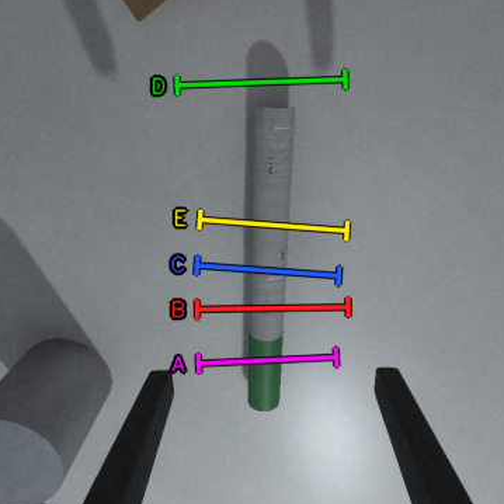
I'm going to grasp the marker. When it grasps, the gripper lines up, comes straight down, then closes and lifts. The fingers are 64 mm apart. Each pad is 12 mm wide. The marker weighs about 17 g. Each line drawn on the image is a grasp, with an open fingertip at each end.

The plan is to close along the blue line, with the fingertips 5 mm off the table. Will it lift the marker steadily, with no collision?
Yes.
